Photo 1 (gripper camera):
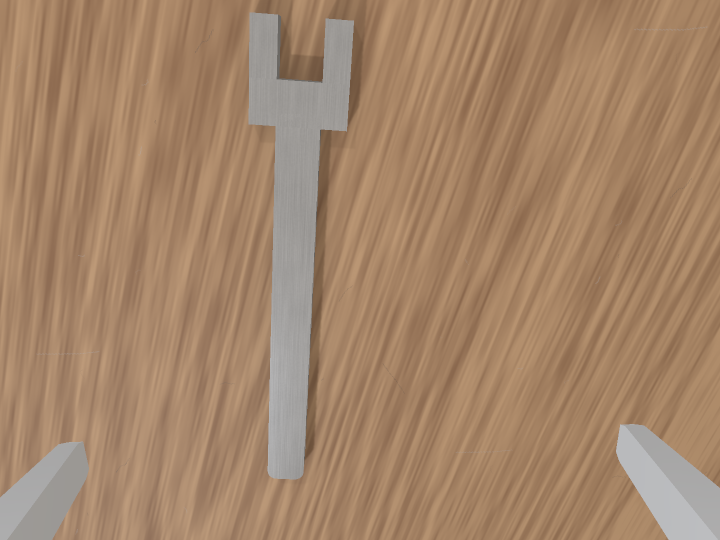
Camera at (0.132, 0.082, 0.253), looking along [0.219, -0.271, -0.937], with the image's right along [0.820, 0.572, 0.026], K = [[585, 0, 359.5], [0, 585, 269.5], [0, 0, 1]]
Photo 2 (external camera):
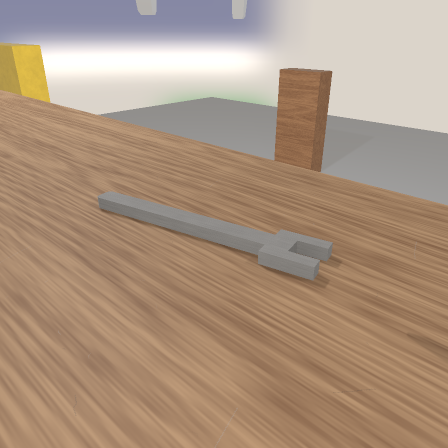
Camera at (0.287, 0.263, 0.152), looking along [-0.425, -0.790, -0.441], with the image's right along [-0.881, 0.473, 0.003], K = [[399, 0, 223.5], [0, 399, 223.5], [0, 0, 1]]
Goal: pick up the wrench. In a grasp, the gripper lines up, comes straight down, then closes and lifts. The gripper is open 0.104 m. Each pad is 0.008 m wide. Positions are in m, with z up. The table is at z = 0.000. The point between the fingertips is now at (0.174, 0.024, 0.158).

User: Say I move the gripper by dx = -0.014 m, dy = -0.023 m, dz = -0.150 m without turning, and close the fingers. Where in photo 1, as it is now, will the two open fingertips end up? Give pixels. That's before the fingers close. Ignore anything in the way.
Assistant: (174, 255) and (410, 249)

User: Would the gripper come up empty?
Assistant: No.
